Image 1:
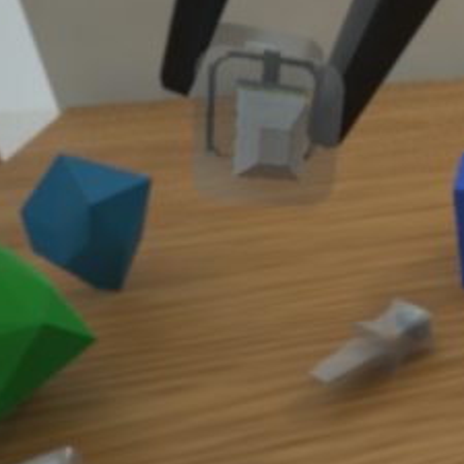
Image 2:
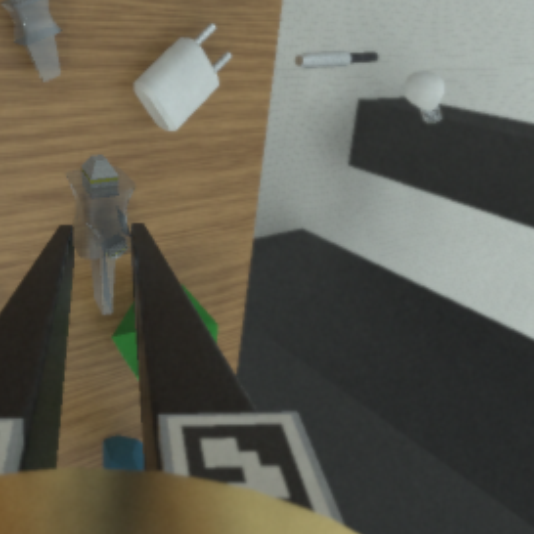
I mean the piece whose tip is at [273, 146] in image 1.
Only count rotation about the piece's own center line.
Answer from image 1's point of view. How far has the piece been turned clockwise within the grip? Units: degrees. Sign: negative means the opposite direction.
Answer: -16.2
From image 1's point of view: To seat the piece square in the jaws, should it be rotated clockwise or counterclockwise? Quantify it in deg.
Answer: 16.2 degrees clockwise
